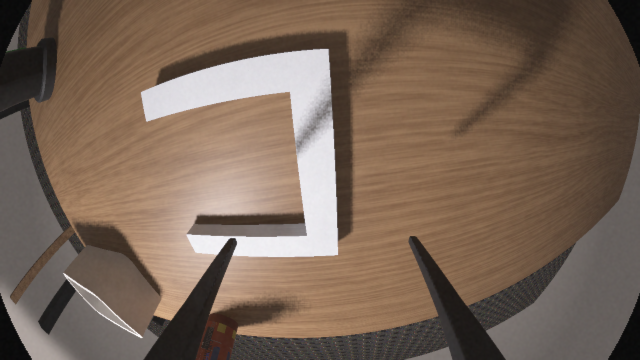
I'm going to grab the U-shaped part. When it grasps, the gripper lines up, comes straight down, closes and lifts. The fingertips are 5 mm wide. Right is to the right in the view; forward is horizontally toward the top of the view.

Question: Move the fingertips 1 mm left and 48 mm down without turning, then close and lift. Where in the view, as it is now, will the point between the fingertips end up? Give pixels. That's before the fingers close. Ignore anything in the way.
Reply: (320, 195)

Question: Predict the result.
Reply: It's held firmly, and lifts cleanly.
